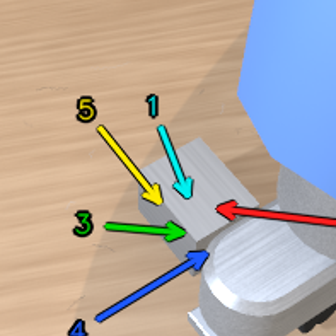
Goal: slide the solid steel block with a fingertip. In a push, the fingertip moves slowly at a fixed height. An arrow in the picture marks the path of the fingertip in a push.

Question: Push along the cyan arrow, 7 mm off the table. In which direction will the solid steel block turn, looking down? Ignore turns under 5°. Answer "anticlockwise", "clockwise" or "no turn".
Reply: no turn
